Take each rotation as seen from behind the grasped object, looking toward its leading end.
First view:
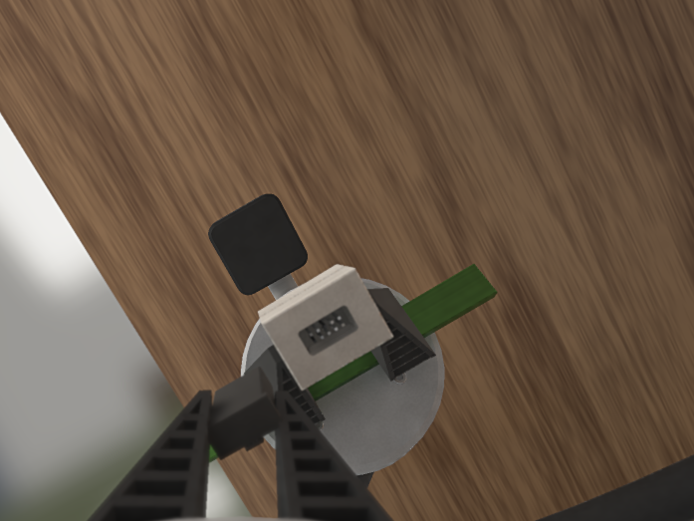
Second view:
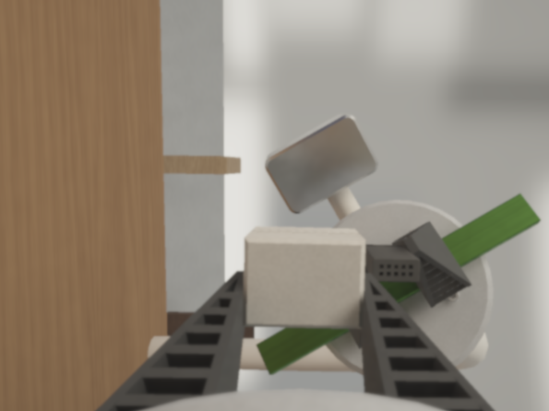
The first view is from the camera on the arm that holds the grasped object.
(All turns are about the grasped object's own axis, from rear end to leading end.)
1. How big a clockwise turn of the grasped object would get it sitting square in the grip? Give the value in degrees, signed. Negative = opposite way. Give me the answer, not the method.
31
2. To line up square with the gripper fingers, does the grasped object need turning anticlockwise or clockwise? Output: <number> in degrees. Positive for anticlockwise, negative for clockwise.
-31
